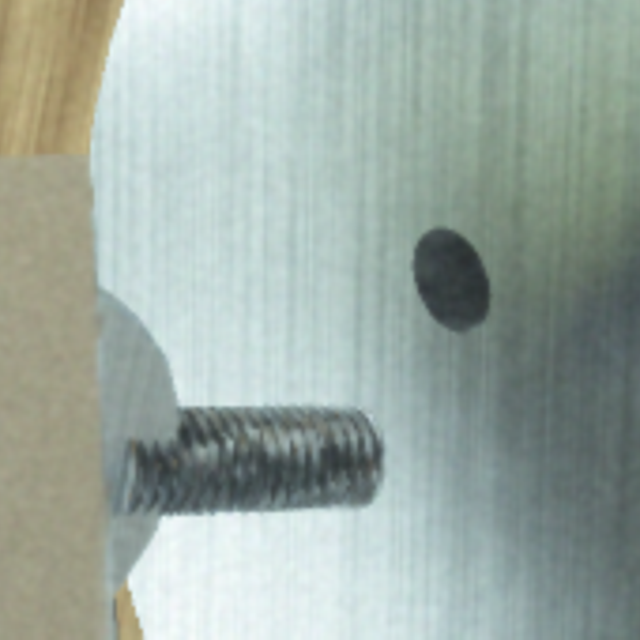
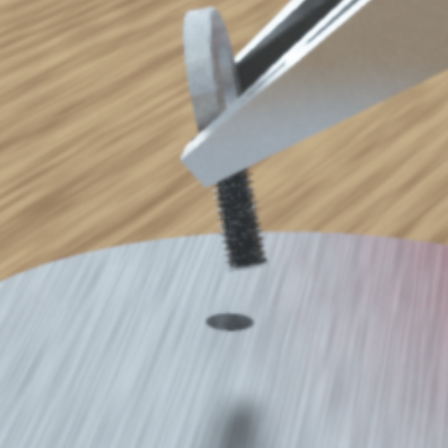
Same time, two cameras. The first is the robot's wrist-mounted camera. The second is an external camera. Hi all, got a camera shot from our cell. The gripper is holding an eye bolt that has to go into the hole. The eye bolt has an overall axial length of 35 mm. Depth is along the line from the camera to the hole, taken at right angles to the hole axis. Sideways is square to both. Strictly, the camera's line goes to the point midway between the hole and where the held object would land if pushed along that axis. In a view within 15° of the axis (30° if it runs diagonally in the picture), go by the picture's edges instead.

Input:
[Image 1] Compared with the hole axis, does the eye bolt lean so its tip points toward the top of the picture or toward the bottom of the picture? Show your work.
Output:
Tip at (360, 456)
10 mm back along its center line: (215, 460)
If it were straight, that would be at (233, 517)
The difference has a component of 59.5 px toward the top of the picture
At about 18.7 px/mm, that's 59.5 / 18.7 = 3.2 mm
Its rear end leans asin(3.2 / 10) = 19° that way, so its tip points toward the bottom of the picture
Answer: down
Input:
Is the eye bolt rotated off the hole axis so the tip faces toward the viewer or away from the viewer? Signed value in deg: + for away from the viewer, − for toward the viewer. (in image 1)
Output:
-2
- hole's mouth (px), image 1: (450, 280)
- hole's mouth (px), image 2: (229, 322)
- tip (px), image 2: (247, 267)
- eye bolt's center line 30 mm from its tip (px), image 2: (208, 46)
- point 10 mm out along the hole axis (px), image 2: (231, 254)
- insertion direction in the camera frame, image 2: [0.00, 0.94, 0.34]
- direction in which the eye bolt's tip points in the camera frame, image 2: [0.18, 0.98, 0.07]
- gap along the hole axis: 10.8 mm
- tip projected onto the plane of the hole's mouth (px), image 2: (245, 341)
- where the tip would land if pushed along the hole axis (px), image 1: (482, 398)
